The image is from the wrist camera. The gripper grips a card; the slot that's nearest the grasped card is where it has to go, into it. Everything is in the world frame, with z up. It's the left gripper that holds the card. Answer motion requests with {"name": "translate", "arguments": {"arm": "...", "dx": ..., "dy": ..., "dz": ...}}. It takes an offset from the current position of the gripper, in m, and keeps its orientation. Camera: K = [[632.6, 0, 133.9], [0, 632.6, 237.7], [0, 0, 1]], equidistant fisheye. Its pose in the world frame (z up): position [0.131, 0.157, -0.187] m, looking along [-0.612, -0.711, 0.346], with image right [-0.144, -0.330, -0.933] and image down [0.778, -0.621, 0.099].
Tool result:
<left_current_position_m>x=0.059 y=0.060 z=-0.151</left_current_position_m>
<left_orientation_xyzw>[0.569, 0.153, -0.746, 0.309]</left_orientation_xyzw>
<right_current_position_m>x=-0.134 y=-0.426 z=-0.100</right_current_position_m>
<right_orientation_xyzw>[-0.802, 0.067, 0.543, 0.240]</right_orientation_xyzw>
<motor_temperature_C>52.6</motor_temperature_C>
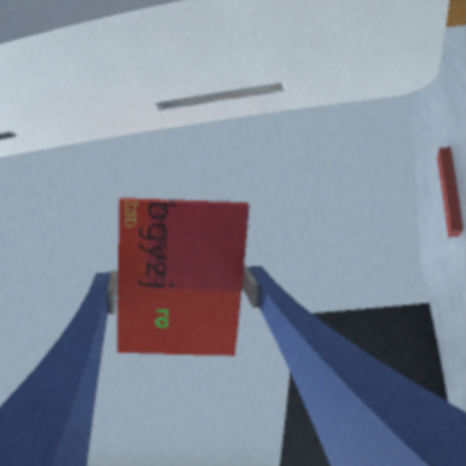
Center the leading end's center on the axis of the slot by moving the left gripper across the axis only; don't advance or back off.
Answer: {"name": "translate", "arguments": {"arm": "left", "dx": -0.001, "dy": -0.002, "dz": -0.007}}
